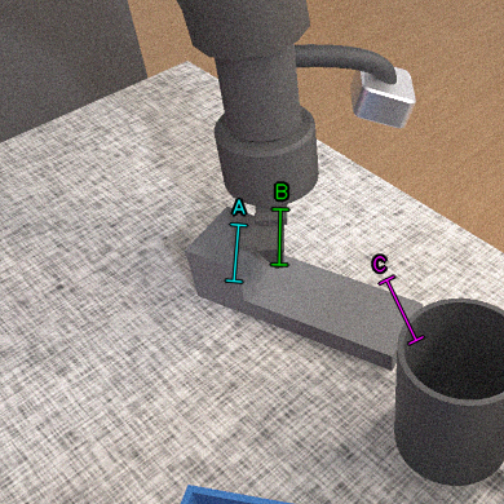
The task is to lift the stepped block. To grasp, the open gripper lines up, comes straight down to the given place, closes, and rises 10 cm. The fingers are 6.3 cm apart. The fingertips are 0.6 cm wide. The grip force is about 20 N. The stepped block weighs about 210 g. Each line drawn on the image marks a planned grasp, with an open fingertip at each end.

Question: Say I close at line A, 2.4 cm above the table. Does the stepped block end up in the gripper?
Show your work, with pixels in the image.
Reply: Open fingertips: (238, 225) and (233, 281)
Way in: a finger hits the stepped block at (232, 261).
Answer: No
